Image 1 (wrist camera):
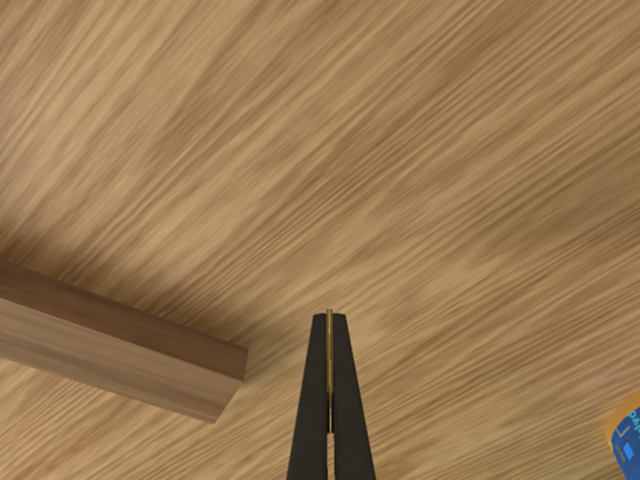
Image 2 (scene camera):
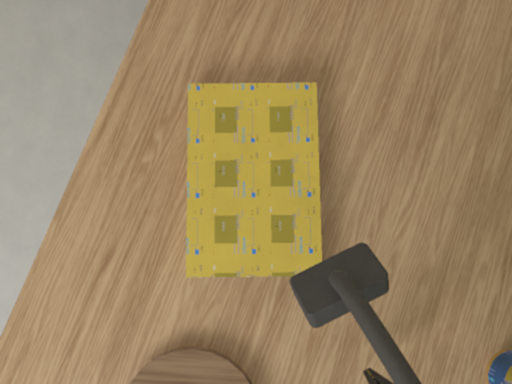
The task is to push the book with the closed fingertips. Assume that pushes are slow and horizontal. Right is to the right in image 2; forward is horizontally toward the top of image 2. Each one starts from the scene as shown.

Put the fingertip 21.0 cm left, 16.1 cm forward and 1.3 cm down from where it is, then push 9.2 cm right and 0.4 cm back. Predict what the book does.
It slides, and turns counterclockwise by about 25° (seen from above).

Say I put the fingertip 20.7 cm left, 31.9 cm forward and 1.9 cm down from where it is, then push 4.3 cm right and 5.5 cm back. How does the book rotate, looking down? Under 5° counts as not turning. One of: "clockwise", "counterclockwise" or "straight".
clockwise

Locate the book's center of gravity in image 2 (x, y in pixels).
(253, 178)

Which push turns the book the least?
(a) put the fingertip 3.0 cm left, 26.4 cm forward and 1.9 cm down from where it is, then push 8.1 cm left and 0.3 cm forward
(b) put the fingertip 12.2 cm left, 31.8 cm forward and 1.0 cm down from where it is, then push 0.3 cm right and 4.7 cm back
(b)

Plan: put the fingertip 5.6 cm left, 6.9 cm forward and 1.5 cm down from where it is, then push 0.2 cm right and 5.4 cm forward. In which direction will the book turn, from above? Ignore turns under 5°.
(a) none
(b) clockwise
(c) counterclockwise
c

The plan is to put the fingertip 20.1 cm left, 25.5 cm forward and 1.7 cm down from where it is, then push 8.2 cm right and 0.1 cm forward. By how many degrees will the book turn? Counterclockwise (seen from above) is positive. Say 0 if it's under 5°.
-27

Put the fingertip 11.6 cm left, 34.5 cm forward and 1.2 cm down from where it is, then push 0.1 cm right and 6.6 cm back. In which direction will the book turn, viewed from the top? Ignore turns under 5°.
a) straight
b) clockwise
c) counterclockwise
a

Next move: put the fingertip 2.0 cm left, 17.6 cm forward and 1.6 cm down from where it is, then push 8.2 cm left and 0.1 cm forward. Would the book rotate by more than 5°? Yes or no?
Yes

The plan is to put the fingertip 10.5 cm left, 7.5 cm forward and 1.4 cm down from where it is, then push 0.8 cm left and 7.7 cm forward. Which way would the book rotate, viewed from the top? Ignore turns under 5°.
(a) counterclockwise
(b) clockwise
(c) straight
c

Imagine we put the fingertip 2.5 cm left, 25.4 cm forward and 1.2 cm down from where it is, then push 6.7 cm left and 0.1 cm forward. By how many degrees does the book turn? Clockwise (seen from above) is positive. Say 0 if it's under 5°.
-20

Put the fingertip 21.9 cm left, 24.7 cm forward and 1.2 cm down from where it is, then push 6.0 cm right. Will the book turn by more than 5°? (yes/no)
yes

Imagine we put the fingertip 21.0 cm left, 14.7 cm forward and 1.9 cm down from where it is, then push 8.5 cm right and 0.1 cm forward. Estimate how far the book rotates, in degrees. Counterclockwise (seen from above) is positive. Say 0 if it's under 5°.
24
